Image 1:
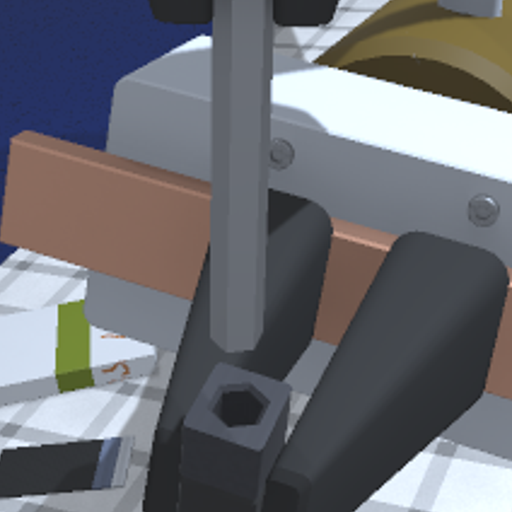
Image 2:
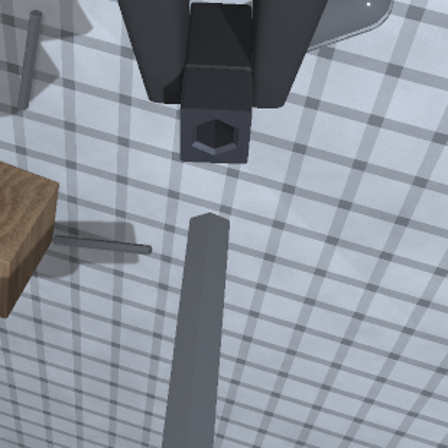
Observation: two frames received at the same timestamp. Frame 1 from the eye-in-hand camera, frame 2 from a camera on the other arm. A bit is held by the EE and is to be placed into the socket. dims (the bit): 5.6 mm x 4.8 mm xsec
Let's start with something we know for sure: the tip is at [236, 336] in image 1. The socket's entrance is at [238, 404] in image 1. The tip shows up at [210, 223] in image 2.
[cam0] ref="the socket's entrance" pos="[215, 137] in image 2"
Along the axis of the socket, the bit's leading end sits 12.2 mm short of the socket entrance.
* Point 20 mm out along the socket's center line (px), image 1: [251, 263]
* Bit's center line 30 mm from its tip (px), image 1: [241, 92]
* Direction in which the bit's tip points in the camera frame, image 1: [-0.06, 0.87, 0.48]
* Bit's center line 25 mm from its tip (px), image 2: [188, 437]
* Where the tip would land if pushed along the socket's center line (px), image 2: [213, 150]
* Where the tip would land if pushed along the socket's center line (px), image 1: [229, 420]
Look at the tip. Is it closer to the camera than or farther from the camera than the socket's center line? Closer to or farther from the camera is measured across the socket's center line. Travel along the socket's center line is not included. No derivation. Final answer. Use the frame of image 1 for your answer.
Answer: Closer
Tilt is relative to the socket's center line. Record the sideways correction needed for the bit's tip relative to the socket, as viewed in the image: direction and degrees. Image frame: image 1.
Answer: Left, 3°
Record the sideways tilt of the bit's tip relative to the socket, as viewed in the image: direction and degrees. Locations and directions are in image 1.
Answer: Right, 3°
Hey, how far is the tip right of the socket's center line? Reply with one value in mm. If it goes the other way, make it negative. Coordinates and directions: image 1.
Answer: -1
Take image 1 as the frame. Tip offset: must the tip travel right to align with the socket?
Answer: Yes
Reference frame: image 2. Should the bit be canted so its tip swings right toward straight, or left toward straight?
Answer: Left
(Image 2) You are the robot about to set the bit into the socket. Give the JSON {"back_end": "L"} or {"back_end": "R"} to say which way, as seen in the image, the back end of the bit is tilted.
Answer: {"back_end": "L"}
